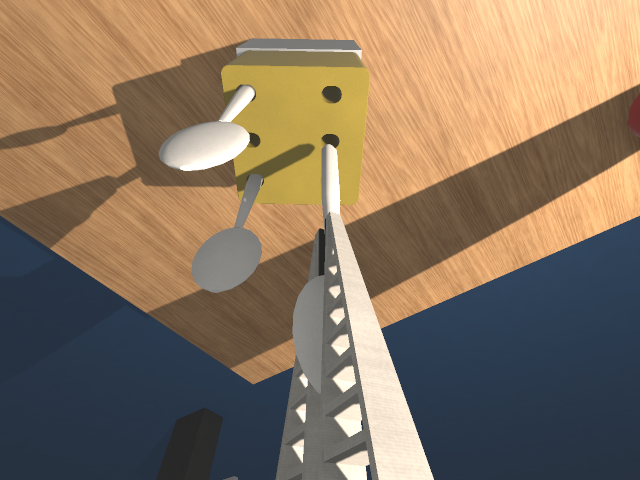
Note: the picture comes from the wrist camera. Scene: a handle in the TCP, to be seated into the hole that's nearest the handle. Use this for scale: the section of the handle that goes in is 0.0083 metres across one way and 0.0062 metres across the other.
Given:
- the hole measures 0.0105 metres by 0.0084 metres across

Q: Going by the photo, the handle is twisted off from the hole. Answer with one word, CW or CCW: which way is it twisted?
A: CW
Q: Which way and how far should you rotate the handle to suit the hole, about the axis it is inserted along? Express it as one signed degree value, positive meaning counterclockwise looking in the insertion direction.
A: +23°
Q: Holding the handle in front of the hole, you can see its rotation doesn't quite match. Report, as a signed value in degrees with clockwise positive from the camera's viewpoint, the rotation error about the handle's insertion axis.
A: +23 degrees
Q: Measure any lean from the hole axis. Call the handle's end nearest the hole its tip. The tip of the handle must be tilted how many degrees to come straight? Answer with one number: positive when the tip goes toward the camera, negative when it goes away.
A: -10°
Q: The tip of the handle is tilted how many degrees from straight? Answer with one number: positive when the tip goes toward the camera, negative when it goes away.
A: +10°
